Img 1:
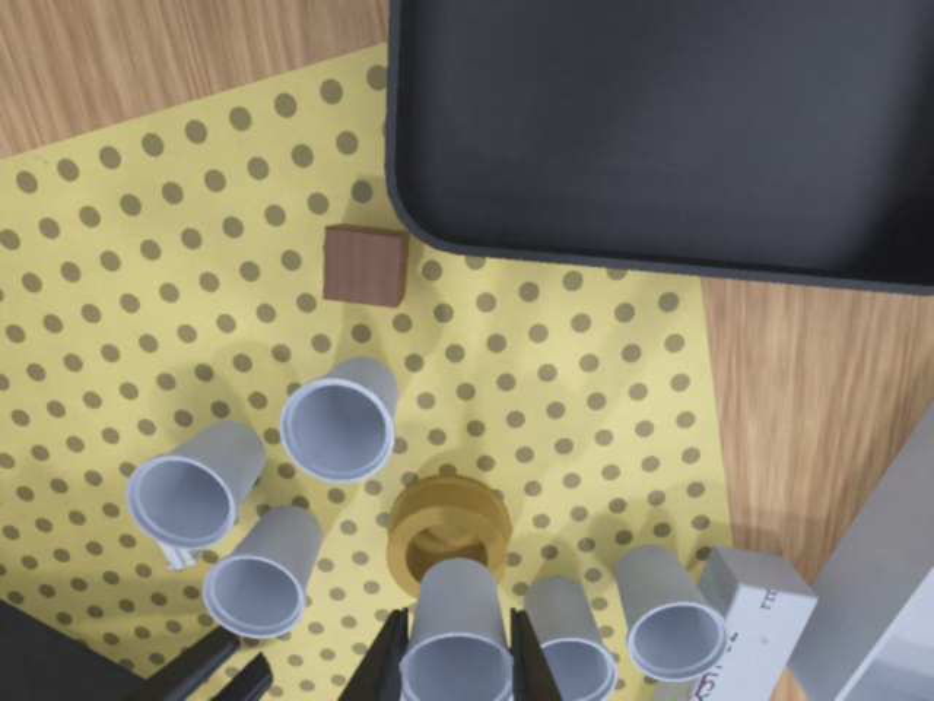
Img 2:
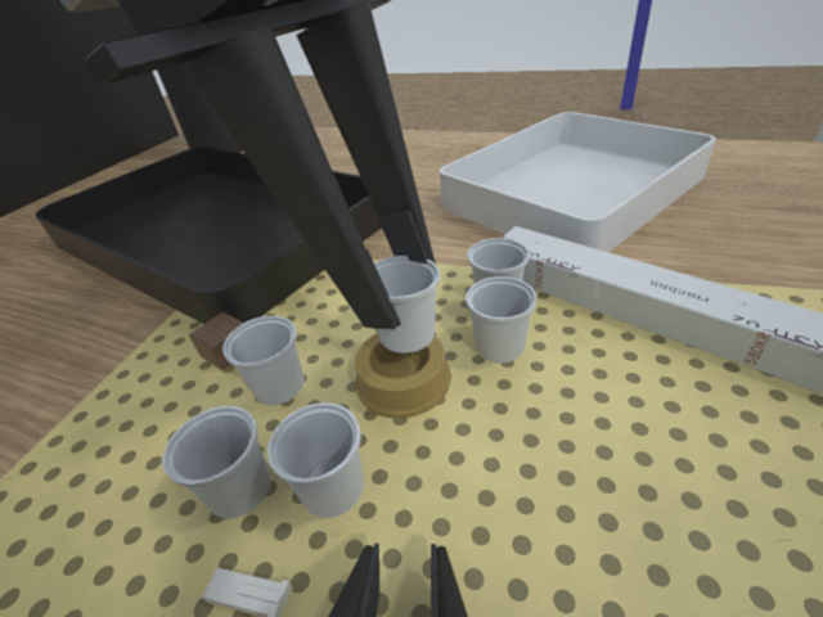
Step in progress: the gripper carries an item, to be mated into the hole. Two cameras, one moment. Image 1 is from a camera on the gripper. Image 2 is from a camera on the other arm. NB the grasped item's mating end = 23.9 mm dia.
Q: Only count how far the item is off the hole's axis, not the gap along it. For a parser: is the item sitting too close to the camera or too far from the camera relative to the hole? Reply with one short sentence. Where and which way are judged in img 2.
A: It is too far from the camera.

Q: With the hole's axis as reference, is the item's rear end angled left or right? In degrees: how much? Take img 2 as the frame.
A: right, 1.3 degrees

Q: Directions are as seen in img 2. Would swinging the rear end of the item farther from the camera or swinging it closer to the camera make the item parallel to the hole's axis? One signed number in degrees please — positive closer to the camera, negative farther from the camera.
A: 2.0
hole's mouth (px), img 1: (446, 559)
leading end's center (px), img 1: (458, 590)
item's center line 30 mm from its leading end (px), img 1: (457, 679)
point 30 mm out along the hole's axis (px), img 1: (438, 636)
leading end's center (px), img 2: (407, 334)
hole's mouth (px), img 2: (399, 355)
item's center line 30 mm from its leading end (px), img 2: (400, 276)
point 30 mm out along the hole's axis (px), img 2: (390, 303)
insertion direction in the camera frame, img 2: [0.10, 0.78, 0.62]
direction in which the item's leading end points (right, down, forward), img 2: [0.08, 0.80, 0.59]
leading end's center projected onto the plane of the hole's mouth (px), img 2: (409, 351)
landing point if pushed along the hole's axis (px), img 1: (459, 566)

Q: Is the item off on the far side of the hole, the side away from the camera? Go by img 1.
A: Yes

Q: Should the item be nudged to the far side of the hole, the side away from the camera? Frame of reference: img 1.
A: No
